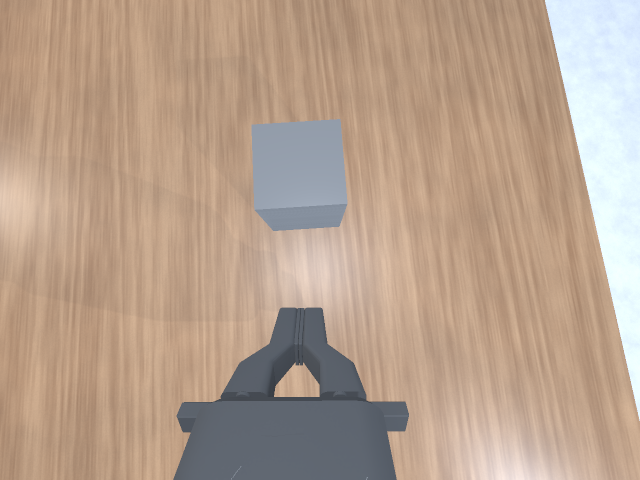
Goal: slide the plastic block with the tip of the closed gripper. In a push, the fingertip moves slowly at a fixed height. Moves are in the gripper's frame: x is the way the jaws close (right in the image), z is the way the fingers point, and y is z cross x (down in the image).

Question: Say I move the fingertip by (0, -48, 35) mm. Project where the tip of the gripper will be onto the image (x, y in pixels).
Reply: (302, 211)

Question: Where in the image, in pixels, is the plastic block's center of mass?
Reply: (302, 183)

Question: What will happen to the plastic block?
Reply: It slides along with almost no turn.

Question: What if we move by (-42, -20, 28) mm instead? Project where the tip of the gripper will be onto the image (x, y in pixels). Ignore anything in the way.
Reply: (233, 261)
